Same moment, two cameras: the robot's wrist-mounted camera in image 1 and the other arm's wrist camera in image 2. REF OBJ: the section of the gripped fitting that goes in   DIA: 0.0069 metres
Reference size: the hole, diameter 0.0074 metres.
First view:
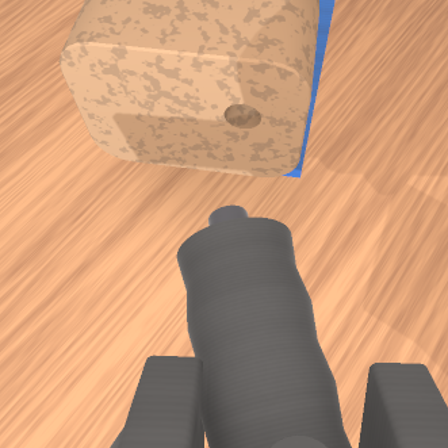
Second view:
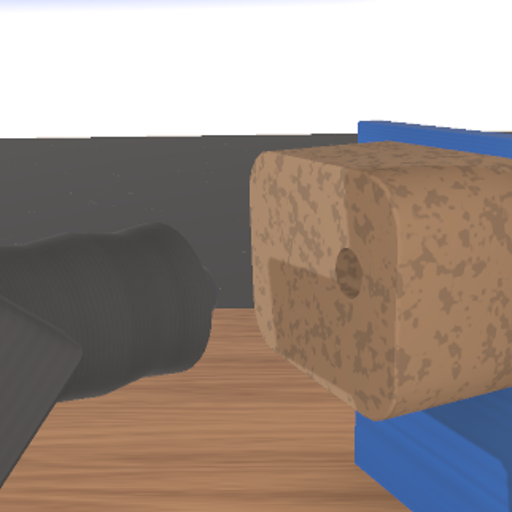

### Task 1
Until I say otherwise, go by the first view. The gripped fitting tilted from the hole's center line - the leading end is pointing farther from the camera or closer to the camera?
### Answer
farther
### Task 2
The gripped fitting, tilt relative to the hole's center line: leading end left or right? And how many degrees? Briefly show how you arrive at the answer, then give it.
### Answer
Leading end at [227, 216]
30 mm back along its center line: [267, 397]
If it were straight, that would be at [194, 401]
The difference has a component of 70.6 px right
At about 7.16 px/mm, that's 70.6 / 7.16 = 9.9 mm
Its tail end leans asin(9.9 / 30) = 19° that way, so its leading end points left
=> 19° left
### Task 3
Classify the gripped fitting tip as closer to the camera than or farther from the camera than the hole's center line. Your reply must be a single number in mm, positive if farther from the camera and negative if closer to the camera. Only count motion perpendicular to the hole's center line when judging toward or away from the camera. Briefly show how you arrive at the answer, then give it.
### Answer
The first view: leading end at [227, 216], hole at [242, 116]
The second view: leading end at [201, 290], hole at [348, 273]
Let g be the gap along the axis, d the offset away from the first view's camera, and s the offset to the right in the first view
s ≈ 0.6 mm
In the first view it looks 16.8 mm out along the axis: 0.77 g + 0.63 d = 16.8
In the second view it looks -1.0 mm across the axis (down is positive): 0.91 d + 0.42 s = -1.0
Solving: g = 22.9 mm, d = -1.4 mm
=> -1.4
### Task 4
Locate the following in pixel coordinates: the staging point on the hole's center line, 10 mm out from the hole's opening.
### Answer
[234, 158]
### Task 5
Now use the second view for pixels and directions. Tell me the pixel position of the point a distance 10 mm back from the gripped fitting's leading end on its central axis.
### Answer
[138, 303]
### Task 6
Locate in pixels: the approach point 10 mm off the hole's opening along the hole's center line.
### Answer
[286, 283]
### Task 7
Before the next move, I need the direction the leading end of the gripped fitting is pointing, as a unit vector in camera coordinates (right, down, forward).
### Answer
[0.70, -0.21, 0.69]
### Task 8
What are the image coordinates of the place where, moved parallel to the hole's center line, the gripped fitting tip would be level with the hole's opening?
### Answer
[351, 266]
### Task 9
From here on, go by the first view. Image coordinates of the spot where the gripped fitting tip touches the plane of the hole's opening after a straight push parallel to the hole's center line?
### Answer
[246, 113]
